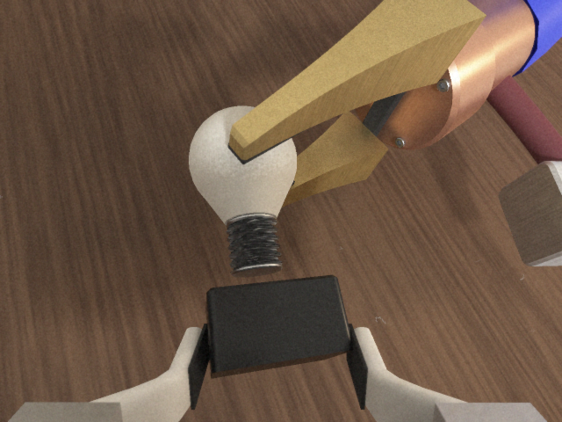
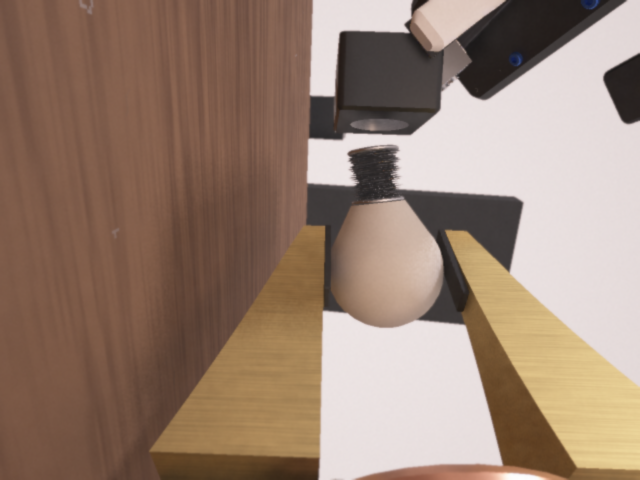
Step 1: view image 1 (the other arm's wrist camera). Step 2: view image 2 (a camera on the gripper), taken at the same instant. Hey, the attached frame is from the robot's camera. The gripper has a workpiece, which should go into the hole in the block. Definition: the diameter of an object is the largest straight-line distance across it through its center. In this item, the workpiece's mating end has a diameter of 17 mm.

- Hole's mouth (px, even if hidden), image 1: (263, 294)
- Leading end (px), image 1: (257, 272)
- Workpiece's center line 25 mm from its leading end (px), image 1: (248, 198)
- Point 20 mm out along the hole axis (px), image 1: (255, 233)
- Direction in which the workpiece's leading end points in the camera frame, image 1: [0.14, 0.94, -0.30]
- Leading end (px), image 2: (372, 149)
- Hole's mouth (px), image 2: (379, 125)
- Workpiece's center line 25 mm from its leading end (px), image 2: (380, 228)
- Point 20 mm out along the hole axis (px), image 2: (376, 189)
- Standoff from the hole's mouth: 7.3 mm
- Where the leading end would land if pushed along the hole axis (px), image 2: (373, 125)
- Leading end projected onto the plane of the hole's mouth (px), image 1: (260, 295)
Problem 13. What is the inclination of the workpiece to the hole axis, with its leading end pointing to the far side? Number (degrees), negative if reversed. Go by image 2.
-1
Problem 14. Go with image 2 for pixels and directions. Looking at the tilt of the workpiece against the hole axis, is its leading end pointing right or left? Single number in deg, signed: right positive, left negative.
-8
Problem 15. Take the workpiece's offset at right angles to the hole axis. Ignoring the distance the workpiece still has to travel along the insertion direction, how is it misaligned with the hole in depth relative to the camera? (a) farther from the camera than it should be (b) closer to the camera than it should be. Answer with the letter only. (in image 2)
a
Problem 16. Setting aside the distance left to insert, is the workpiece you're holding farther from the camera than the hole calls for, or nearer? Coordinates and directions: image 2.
Farther
